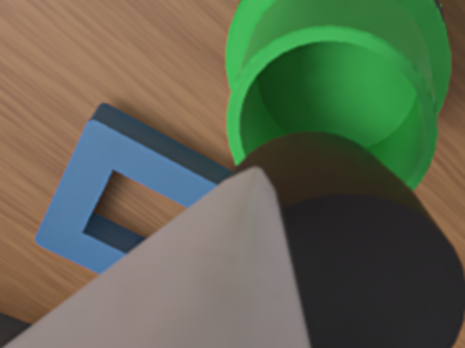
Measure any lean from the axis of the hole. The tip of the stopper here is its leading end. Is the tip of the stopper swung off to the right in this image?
No.

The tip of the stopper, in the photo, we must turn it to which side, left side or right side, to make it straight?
right

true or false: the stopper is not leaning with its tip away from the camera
false

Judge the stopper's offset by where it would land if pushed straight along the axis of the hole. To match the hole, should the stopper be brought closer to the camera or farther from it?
Closer

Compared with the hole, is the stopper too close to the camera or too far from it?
Too far

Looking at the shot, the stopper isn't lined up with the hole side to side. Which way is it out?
Left

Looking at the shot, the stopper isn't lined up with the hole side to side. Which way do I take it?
Right
